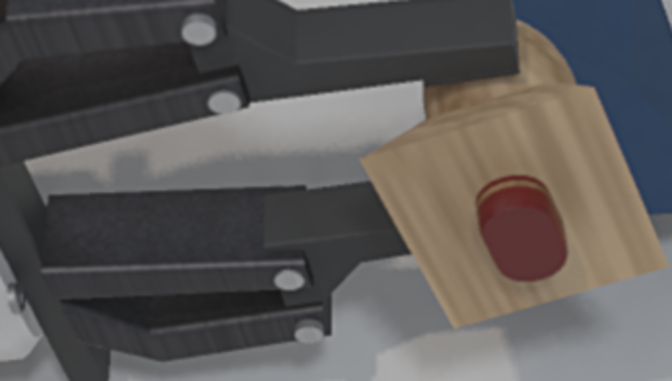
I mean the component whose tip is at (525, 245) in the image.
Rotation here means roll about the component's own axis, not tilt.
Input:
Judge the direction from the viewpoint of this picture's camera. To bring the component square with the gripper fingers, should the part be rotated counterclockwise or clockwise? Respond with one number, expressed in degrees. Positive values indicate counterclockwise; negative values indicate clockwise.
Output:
-9

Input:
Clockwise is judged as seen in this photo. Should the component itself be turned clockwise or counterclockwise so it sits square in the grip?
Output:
Clockwise

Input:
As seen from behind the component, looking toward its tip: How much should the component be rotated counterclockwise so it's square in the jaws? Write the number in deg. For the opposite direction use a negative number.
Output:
9
